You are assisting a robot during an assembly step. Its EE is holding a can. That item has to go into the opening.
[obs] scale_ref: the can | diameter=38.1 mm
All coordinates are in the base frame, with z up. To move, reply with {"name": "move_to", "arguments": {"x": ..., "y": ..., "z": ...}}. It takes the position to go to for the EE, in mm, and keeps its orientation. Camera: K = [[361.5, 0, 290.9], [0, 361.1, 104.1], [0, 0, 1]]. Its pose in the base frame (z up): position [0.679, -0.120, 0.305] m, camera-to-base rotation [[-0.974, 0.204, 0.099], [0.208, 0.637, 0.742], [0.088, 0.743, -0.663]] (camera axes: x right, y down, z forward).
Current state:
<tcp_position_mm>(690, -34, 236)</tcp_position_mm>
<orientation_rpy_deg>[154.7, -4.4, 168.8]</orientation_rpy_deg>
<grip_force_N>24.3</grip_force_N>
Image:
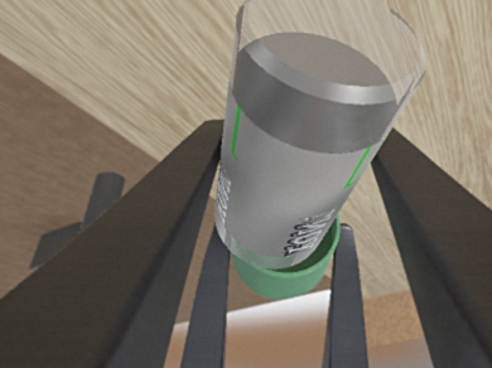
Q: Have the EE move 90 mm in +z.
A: {"name": "move_to", "arguments": {"x": 690, "y": -34, "z": 326}}
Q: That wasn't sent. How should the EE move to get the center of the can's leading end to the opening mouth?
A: {"name": "move_to", "arguments": {"x": 690, "y": -8, "z": 227}}
